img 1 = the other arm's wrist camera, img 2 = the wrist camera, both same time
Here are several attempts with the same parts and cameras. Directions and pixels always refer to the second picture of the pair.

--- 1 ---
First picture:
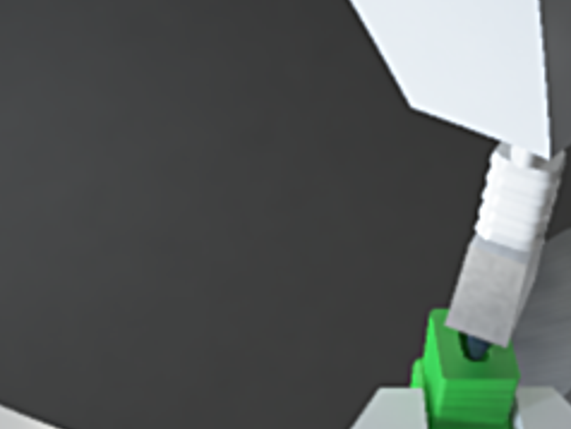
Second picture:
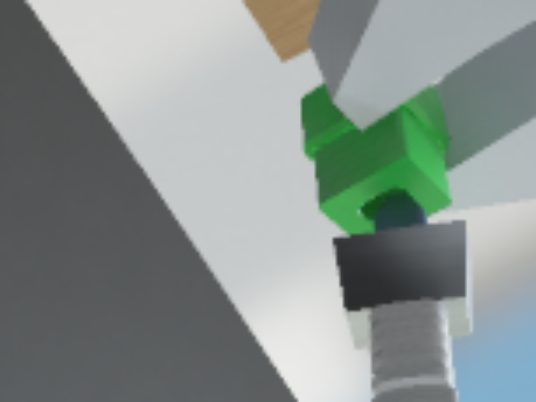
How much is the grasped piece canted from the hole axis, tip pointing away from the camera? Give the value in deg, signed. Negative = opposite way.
2
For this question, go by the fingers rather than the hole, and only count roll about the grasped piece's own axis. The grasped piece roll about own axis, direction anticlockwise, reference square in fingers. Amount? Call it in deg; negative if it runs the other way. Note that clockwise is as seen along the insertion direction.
16
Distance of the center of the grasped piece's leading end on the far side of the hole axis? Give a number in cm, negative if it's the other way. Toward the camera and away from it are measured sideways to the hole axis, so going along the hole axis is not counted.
-0.1
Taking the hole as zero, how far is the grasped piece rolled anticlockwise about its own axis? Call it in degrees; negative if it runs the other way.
-26
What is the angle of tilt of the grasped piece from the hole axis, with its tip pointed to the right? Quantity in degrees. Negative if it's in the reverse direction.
2
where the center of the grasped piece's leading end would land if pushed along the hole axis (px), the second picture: (398, 197)
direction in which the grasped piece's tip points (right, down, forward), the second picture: [0.08, -0.81, 0.59]

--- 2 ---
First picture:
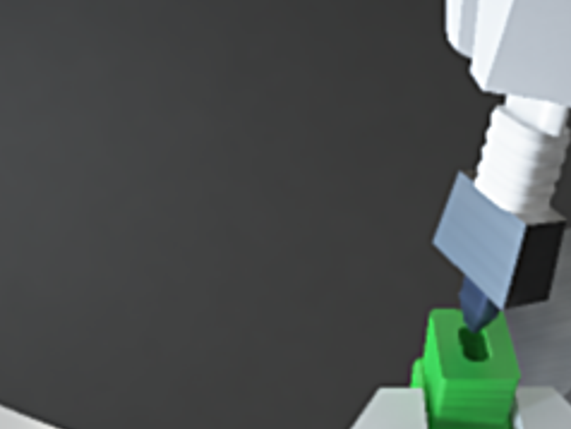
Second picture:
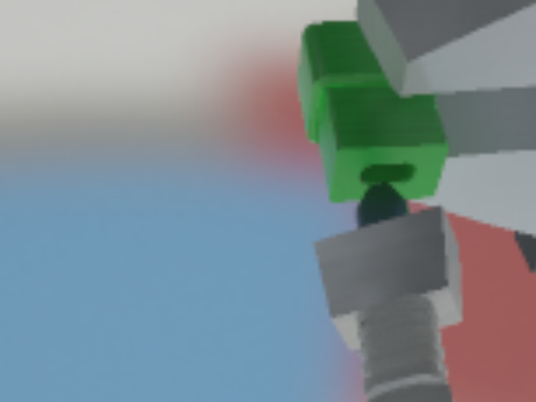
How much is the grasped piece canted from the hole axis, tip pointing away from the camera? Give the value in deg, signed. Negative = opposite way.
8
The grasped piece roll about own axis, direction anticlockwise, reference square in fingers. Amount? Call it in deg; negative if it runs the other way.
25
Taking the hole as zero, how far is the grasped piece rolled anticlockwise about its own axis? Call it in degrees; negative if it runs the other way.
25
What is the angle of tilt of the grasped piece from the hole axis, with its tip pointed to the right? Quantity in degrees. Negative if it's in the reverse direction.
3
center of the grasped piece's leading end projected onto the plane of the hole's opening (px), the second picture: (376, 176)
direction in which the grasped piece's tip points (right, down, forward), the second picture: [0.01, -0.84, 0.55]

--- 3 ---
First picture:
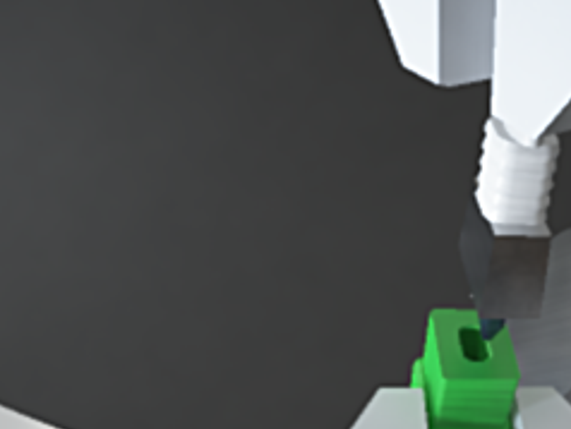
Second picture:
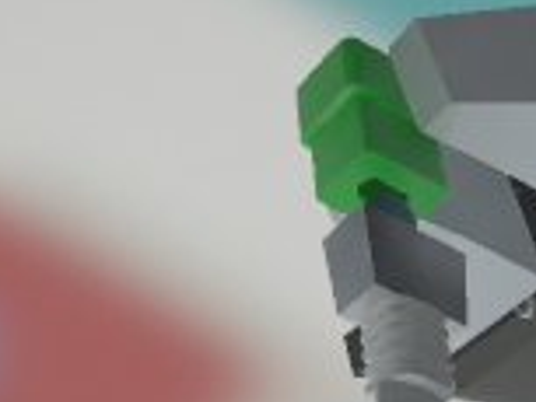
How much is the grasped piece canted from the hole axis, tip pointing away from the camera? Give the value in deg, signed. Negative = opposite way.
2
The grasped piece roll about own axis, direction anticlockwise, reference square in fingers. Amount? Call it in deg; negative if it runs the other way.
-31
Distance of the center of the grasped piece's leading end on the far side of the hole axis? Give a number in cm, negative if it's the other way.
-0.2
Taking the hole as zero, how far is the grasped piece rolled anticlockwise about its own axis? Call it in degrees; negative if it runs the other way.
0
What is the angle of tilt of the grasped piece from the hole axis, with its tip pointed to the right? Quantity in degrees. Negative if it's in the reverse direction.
1
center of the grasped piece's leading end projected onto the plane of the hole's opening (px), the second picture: (387, 185)
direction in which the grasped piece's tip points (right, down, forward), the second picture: [0.04, -0.82, 0.57]
